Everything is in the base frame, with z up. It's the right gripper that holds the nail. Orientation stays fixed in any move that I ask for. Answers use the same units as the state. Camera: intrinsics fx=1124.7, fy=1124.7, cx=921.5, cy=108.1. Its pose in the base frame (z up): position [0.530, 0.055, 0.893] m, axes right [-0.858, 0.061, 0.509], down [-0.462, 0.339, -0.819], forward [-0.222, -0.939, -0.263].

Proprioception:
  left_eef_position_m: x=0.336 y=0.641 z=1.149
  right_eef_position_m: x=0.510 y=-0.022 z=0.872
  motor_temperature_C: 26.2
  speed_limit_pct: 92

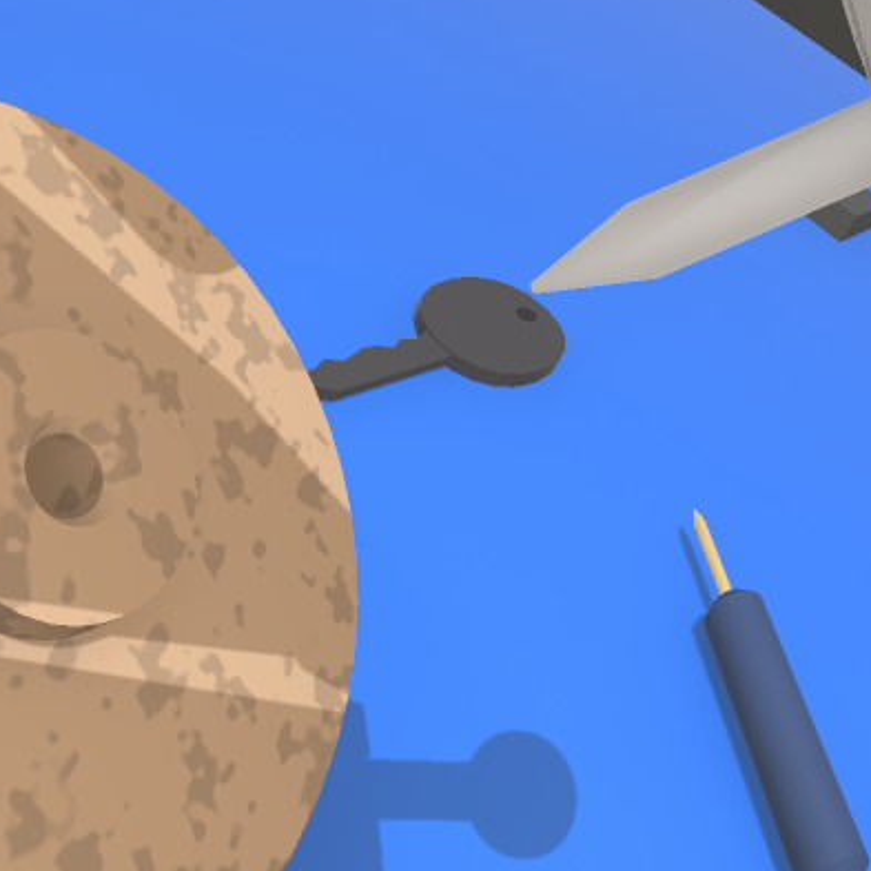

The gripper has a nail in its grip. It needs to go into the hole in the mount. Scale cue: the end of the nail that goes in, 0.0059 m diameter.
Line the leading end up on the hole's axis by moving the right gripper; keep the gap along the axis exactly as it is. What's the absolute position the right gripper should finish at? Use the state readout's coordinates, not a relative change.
x=0.511 y=-0.022 z=0.873
